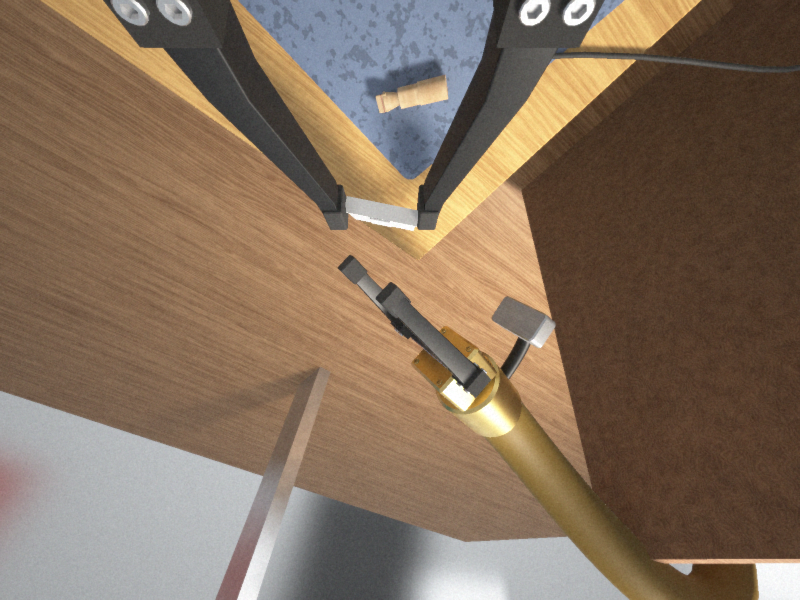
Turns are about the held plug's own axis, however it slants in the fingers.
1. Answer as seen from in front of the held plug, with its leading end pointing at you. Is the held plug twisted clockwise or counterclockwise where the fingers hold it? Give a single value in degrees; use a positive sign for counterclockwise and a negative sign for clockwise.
11

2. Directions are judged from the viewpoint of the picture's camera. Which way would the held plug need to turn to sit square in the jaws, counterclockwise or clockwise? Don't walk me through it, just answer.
Counterclockwise

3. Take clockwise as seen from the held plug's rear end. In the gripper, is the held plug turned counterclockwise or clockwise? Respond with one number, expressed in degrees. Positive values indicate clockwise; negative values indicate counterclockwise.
11

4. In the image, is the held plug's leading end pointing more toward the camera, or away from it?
Away
